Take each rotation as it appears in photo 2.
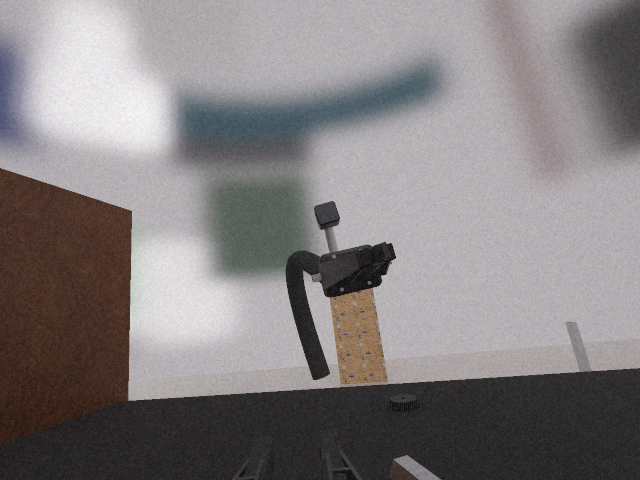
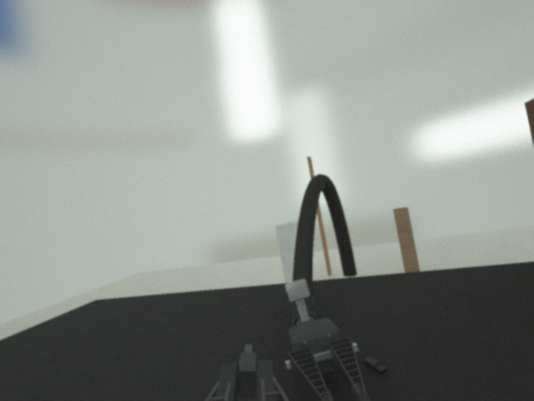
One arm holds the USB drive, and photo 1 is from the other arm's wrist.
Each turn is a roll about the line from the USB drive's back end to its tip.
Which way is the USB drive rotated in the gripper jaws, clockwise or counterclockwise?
clockwise
